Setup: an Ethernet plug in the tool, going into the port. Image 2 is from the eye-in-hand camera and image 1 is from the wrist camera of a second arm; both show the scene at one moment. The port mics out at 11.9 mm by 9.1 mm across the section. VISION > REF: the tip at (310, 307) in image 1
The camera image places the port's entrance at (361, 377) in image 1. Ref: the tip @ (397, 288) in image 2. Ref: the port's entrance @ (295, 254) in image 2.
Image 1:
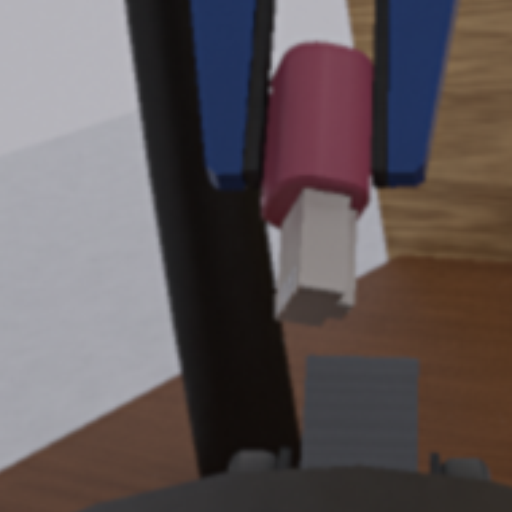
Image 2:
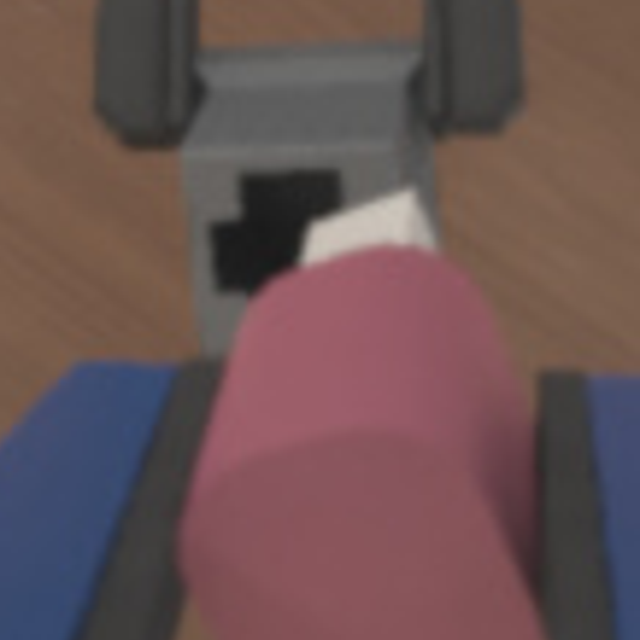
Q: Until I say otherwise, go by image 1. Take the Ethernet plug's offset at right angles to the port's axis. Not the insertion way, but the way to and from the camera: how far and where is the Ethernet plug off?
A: 1 mm too close to the camera

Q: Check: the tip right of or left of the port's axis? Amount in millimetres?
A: left, 7 mm

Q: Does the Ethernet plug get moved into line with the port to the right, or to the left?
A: right

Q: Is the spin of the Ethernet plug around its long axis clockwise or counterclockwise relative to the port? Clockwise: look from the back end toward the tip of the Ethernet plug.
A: counterclockwise

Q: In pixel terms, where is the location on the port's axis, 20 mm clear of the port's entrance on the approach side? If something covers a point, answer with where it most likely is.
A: (365, 242)

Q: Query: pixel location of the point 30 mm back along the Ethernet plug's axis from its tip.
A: (319, 120)

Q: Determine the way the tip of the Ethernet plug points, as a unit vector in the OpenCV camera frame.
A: [-0.03, 0.82, -0.58]

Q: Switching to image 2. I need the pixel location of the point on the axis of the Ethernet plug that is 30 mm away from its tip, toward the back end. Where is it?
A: (371, 515)

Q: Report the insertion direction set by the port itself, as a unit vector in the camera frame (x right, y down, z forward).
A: [0.02, -0.14, 0.99]

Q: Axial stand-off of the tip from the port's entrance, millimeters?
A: 9 mm

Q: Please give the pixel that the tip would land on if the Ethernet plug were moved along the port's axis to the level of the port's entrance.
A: (403, 236)

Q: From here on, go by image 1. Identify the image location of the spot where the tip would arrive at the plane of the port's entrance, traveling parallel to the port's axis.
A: (307, 373)
